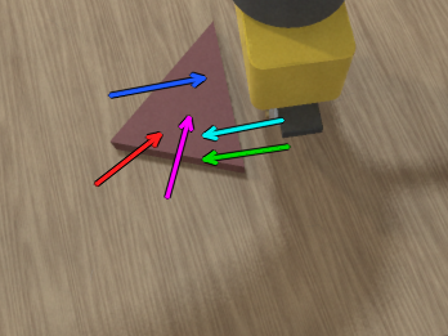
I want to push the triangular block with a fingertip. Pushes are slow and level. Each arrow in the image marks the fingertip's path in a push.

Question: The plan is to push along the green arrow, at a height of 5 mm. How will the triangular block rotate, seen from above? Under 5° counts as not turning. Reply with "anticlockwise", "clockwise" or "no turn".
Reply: clockwise
